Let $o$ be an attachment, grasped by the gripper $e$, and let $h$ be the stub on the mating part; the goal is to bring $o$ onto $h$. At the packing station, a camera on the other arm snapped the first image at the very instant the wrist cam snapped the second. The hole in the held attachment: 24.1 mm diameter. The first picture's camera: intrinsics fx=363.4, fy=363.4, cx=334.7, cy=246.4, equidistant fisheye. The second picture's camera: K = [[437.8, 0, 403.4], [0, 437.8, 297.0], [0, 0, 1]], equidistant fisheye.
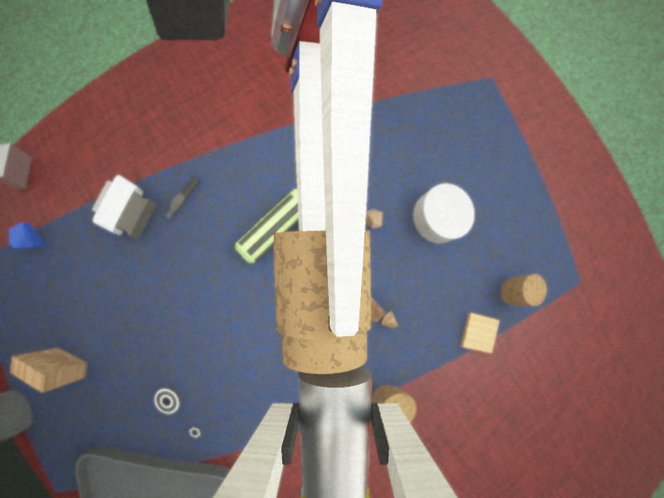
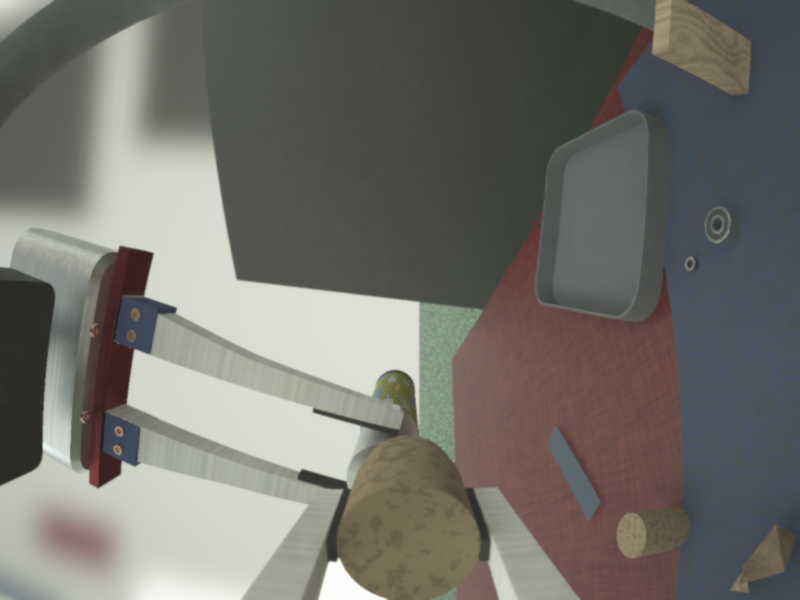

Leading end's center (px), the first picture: [325, 359]
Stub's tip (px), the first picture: [335, 373]
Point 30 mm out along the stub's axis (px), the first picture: [335, 281]
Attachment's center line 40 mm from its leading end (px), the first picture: [321, 240]
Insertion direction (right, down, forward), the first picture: [0.00, 1.00, 0.01]
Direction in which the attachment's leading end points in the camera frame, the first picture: [0.02, 1.00, 0.02]
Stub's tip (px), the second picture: [383, 479]
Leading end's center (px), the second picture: [408, 478]
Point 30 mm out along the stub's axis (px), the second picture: [377, 524]
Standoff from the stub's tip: 2.5 mm
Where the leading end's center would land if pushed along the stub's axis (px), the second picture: [408, 475]
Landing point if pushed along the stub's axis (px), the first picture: [325, 366]
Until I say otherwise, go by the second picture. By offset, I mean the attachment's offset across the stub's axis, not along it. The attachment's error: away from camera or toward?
Toward the camera.
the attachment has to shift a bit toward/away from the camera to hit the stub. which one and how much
away, 1.9 mm
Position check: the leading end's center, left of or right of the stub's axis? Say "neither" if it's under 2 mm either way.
Right
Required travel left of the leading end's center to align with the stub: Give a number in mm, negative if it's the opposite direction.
+7.6
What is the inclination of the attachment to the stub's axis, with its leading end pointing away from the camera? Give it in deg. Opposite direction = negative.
+1
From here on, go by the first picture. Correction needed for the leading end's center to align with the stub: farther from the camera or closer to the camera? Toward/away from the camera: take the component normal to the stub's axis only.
Closer
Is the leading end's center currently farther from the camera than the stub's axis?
Yes
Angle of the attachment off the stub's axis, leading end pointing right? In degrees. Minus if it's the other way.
+1
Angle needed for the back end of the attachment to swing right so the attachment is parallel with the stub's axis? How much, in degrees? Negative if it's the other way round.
+1
